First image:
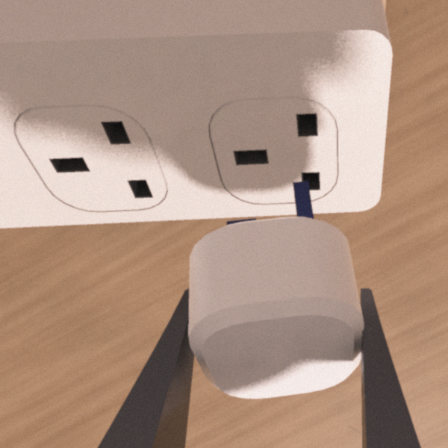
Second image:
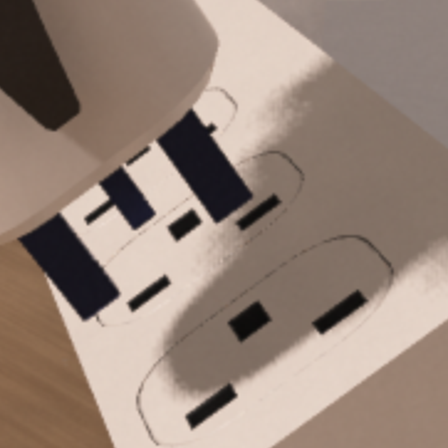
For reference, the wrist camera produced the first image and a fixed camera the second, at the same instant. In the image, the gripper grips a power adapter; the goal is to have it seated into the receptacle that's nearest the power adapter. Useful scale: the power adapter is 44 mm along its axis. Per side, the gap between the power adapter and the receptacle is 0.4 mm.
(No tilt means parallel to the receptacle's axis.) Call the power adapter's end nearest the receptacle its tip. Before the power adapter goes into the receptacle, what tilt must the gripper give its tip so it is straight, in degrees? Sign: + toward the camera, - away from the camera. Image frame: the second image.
+4.7°
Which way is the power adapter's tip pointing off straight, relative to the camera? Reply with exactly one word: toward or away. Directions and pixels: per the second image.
away
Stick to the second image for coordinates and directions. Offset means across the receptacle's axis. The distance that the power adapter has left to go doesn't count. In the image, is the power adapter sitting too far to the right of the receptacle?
No
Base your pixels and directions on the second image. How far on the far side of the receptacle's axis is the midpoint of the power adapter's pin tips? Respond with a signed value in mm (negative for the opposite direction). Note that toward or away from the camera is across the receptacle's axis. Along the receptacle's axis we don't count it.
+2.4
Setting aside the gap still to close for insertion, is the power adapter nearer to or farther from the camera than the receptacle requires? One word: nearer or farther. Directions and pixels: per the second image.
farther
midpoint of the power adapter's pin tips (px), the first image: (269, 220)
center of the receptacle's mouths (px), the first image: (276, 156)
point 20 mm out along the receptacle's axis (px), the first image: (276, 207)
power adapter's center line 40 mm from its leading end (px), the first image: (281, 348)
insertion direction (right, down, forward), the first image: [-0.06, -0.82, 0.56]
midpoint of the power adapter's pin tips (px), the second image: (151, 232)
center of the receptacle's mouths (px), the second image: (260, 337)
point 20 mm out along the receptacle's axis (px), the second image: (181, 228)
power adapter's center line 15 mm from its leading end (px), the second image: (89, 149)
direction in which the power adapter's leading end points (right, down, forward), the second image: [0.53, 0.66, 0.54]
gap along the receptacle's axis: 21.3 mm
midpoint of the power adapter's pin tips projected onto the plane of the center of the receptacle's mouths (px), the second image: (236, 347)
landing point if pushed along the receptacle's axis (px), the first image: (270, 165)
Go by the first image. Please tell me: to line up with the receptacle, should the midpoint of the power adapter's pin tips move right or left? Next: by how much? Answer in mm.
right, 1.9 mm
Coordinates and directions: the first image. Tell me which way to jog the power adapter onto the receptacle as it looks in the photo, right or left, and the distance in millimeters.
Right, 1.9 millimeters
